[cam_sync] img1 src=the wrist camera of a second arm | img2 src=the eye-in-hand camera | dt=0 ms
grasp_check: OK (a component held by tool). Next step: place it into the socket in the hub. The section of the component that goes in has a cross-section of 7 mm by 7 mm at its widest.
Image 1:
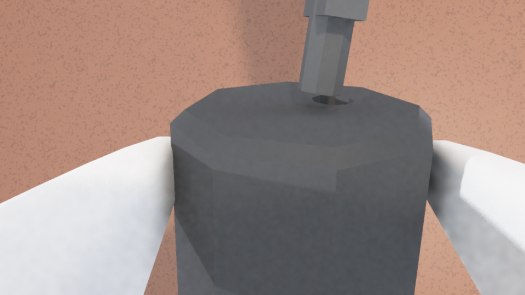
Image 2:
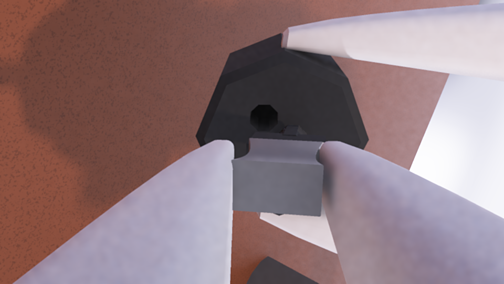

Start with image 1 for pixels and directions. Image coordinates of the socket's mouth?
(332, 99)
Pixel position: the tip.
(319, 92)
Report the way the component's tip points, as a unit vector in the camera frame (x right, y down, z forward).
[-0.14, 0.97, 0.21]
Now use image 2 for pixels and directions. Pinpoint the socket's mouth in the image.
(264, 118)
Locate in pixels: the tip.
(292, 138)
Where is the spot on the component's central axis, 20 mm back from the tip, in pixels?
(287, 153)
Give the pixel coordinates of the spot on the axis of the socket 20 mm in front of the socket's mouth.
(263, 142)
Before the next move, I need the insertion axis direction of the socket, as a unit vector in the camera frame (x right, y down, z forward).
[0.02, -0.32, 0.95]
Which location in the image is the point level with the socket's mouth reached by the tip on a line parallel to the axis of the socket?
(292, 134)
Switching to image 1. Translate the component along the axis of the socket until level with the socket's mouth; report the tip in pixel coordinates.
(318, 111)
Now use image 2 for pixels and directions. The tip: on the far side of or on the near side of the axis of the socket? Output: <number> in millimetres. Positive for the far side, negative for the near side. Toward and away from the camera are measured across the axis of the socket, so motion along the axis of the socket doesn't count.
5.1
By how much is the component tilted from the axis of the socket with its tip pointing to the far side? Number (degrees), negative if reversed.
9
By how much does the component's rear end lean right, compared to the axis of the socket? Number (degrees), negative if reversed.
-6
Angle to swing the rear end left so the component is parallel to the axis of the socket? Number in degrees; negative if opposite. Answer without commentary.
-6
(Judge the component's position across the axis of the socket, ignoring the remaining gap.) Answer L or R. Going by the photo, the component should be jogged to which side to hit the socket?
L
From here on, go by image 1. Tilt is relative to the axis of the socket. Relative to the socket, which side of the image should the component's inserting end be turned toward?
Right
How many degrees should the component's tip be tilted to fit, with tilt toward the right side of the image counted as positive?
6°
